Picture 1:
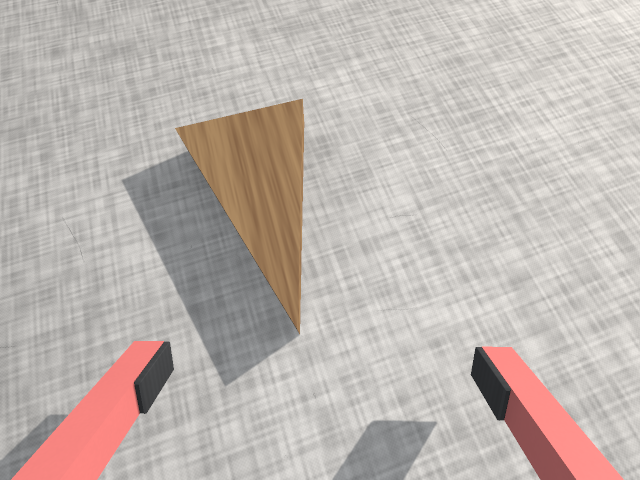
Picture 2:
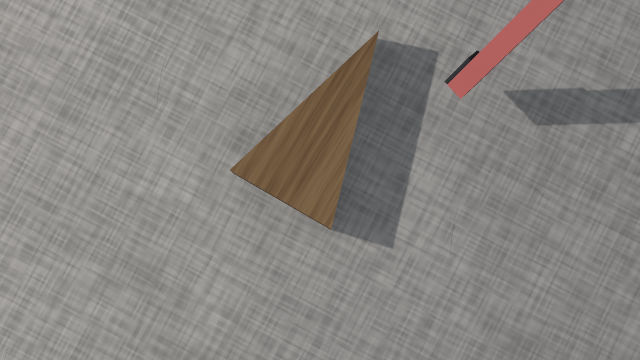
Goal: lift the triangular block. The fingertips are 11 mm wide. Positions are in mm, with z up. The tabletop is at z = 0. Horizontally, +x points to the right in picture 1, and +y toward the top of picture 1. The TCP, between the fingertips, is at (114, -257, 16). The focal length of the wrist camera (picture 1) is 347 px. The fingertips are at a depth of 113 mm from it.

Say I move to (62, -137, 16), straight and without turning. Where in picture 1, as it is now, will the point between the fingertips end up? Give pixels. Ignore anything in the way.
(206, 79)

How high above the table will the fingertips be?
16 mm

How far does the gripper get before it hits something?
All the way

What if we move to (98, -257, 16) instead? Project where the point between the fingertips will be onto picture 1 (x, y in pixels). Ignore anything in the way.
(273, 357)

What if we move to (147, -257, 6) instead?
(414, 359)

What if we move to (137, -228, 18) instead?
(384, 268)

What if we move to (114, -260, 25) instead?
(321, 366)

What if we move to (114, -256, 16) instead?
(321, 353)

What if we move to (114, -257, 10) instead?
(321, 358)
